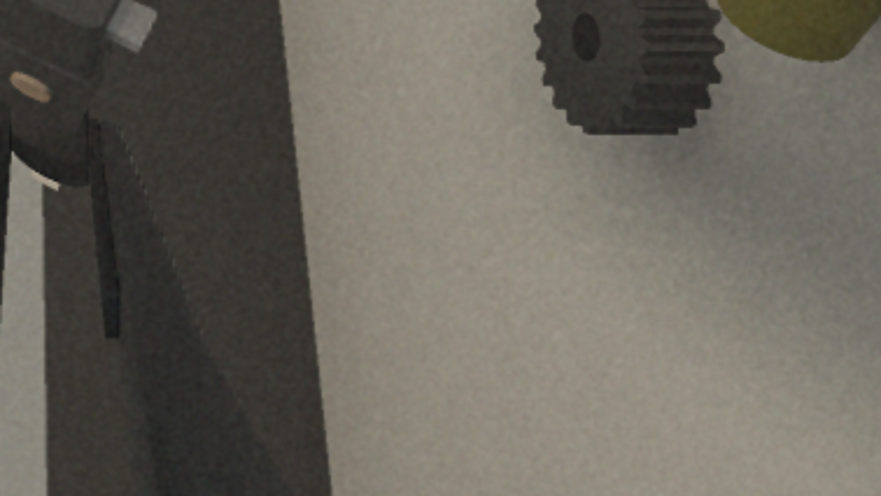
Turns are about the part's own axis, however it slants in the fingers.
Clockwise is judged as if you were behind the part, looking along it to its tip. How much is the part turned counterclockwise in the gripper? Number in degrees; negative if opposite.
-28
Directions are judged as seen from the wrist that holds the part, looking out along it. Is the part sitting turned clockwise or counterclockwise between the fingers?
clockwise
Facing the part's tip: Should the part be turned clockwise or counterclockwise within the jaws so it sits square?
clockwise
